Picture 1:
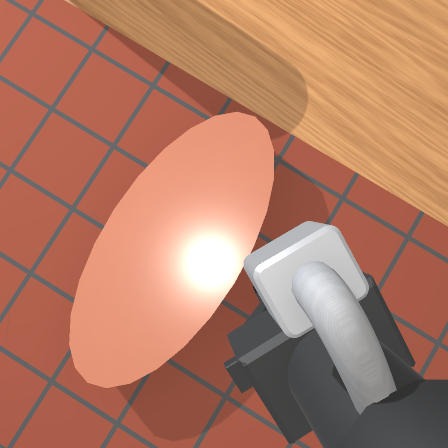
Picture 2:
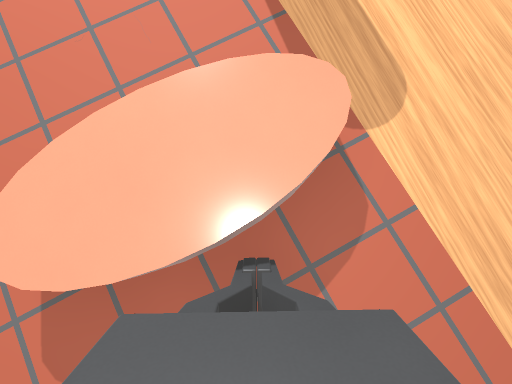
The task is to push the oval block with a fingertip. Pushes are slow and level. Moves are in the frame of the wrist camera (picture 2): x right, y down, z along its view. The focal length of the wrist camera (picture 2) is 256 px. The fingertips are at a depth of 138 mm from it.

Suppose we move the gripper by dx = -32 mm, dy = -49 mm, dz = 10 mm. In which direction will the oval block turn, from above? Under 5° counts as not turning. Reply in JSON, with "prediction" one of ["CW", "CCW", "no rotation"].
{"prediction": "no rotation"}

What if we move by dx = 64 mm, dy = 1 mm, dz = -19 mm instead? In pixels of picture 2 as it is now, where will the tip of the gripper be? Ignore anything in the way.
(394, 295)

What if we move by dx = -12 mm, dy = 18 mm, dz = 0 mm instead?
(235, 313)

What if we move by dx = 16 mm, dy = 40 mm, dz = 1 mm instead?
(286, 352)
